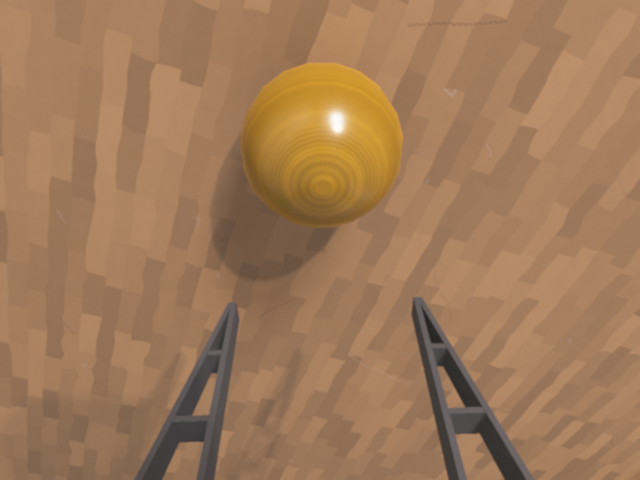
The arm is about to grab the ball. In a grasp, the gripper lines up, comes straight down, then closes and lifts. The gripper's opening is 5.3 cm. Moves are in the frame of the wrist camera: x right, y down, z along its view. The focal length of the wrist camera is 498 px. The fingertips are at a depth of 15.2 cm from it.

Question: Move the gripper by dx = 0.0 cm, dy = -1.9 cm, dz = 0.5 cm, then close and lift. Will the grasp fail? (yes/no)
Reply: yes

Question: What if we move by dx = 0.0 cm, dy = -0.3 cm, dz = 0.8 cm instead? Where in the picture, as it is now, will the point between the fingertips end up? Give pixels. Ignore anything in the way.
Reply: [324, 295]

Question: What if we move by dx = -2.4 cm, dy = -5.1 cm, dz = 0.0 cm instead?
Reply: [244, 141]

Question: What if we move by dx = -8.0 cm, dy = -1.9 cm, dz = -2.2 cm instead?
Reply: [17, 247]

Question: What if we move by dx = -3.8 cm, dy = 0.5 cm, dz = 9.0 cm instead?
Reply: [245, 294]
